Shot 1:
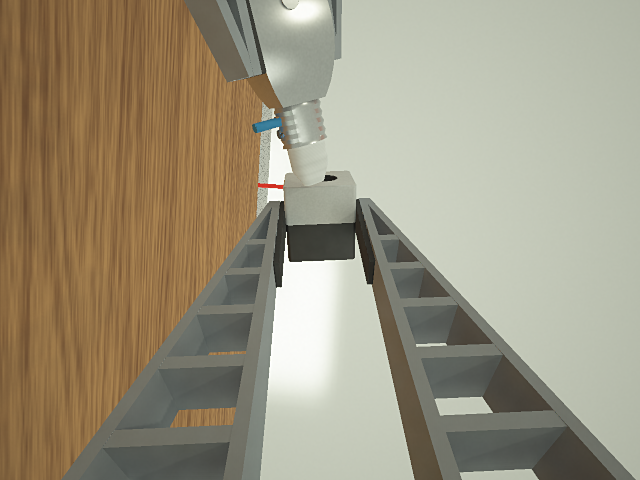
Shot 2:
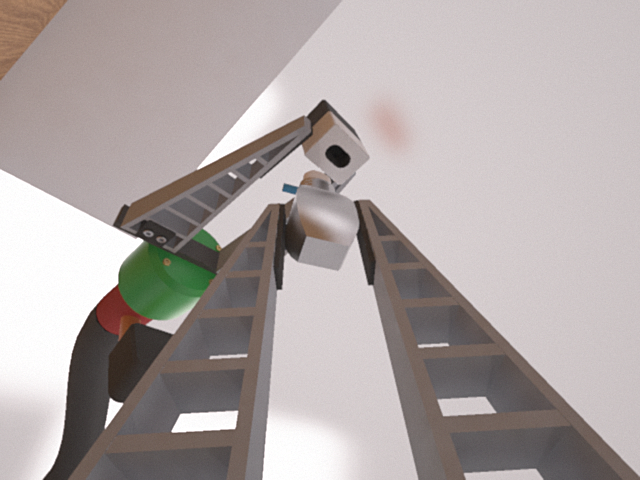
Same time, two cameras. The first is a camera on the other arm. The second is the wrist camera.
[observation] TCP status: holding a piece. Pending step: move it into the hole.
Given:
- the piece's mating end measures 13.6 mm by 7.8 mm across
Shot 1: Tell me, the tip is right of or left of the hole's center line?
Left
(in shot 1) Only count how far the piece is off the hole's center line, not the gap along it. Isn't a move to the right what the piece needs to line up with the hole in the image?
Yes
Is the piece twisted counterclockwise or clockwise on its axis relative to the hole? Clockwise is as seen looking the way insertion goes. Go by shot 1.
Counterclockwise
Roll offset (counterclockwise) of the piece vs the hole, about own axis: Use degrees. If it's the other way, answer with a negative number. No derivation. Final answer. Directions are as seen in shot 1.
28
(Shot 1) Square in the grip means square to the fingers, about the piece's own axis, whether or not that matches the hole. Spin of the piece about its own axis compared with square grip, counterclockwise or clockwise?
Clockwise
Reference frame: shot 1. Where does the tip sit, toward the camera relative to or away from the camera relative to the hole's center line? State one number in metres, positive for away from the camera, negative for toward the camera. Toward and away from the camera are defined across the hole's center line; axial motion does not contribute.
-0.0134
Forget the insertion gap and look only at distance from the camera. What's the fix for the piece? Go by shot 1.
Move it away from the camera.
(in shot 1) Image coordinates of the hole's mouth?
(318, 178)
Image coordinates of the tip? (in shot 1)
(314, 182)
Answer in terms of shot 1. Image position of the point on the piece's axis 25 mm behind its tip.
(297, 107)
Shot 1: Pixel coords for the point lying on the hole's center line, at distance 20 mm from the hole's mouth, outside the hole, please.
(317, 124)
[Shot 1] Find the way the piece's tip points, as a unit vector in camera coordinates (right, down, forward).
[0.20, 0.88, 0.43]
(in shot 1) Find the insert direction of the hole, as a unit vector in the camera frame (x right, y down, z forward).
[0.02, 0.90, 0.44]
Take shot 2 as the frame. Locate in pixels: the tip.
(316, 175)
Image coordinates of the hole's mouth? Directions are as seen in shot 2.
(338, 156)
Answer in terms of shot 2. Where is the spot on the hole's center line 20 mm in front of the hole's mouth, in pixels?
(347, 178)
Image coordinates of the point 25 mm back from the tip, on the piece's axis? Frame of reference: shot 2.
(318, 199)
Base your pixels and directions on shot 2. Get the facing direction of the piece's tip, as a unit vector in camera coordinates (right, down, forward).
[-0.04, -0.58, 0.82]
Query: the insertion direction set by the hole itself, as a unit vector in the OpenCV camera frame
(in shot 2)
[-0.17, -0.67, 0.72]
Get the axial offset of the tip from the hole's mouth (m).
0.0024 m
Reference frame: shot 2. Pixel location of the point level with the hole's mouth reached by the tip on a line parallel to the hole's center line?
(315, 172)
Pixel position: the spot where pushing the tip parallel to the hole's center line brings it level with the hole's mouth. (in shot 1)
(314, 188)
